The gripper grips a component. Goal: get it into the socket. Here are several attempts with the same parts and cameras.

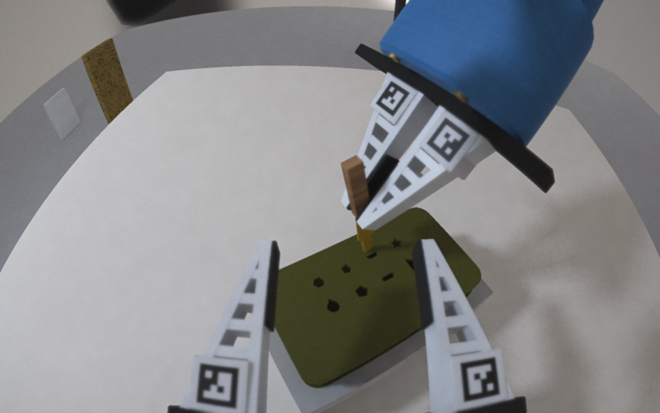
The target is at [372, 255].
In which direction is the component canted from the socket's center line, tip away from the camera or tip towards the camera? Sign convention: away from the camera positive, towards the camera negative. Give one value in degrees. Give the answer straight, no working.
3

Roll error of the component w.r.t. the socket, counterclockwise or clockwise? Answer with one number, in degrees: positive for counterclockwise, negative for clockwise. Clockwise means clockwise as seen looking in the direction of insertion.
0
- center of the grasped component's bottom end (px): [368, 249]
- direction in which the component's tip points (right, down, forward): [0.19, 0.64, 0.74]

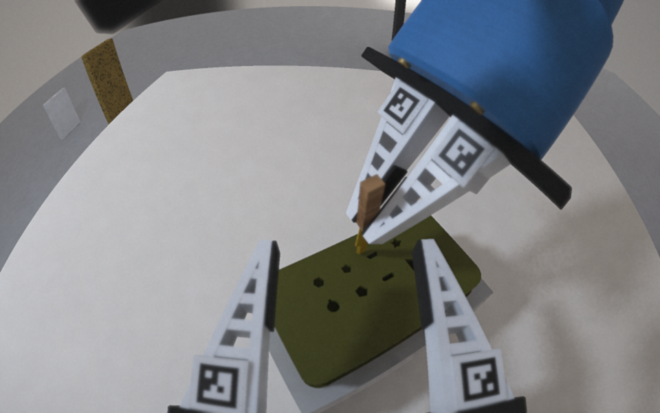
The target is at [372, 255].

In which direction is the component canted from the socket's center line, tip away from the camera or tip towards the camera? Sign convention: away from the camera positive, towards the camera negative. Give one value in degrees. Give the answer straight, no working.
10

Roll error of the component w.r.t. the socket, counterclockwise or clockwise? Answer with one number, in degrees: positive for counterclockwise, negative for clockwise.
0
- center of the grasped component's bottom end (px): [361, 251]
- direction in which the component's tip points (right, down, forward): [0.03, 0.52, 0.86]

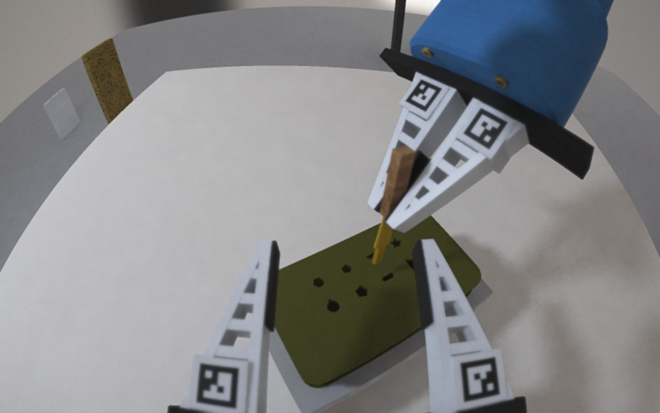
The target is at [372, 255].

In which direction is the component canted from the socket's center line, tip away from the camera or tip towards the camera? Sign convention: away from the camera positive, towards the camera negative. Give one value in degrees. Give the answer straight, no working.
-9

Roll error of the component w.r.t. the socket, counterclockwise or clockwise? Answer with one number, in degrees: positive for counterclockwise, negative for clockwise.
1
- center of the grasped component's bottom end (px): [377, 262]
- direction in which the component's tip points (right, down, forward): [-0.06, 0.77, 0.64]

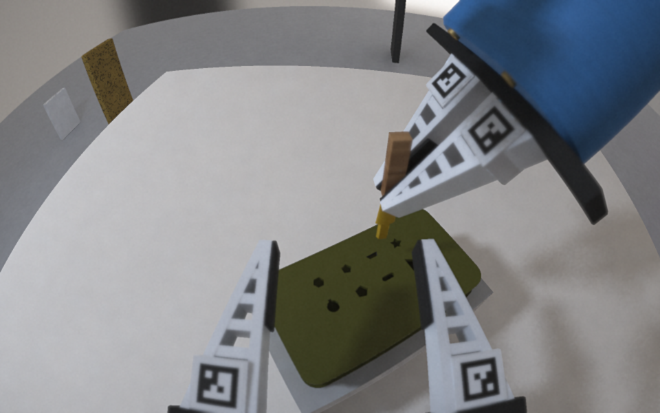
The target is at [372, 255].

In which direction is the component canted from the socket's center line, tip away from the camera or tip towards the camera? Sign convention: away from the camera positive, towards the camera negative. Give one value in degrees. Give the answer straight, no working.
2

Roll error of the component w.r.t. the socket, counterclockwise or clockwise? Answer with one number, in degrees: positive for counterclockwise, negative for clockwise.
-22
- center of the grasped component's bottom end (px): [381, 237]
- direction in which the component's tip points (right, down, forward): [0.02, 0.64, 0.77]

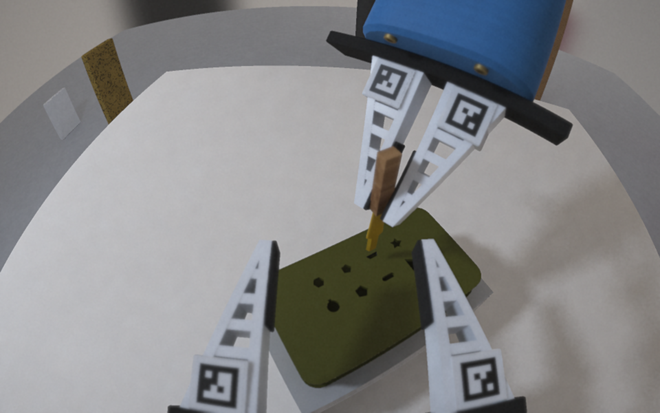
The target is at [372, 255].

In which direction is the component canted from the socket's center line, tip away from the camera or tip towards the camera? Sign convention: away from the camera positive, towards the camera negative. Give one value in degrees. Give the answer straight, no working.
1

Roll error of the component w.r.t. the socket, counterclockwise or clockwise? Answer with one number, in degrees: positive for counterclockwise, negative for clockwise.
1
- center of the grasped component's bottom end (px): [371, 248]
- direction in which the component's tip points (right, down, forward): [0.00, 0.64, 0.76]

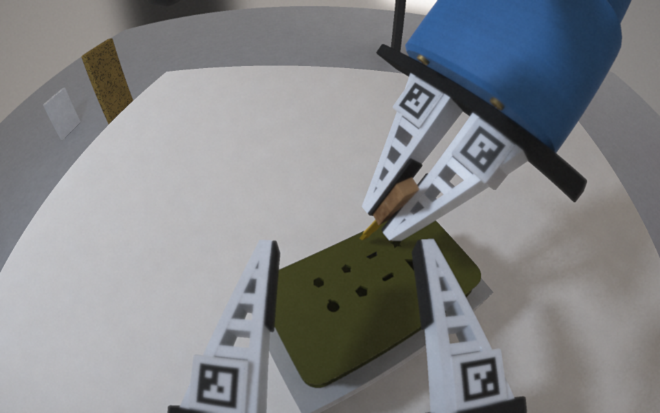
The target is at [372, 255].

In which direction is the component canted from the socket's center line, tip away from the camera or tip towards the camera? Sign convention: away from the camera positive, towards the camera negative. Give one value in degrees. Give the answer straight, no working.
16

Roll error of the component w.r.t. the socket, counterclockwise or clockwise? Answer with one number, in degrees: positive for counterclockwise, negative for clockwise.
0
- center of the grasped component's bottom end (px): [364, 237]
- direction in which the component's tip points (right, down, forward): [-0.15, 0.38, 0.91]
